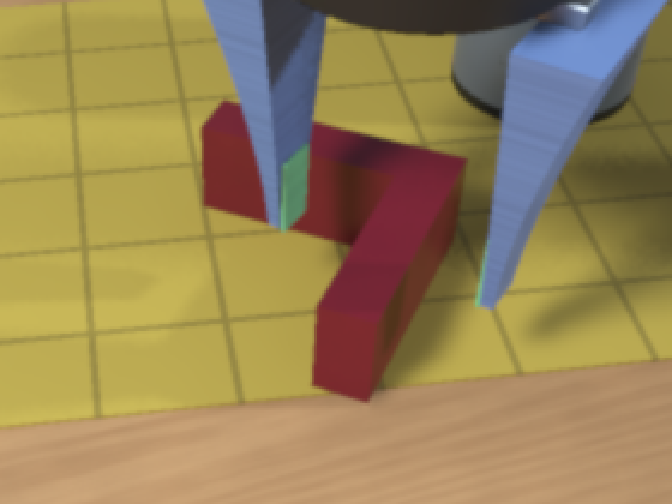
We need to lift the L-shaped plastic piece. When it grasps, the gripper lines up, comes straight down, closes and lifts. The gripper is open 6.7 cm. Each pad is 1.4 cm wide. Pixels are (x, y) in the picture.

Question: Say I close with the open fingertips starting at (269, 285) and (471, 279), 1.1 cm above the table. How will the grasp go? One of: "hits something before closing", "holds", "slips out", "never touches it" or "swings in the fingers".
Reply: holds
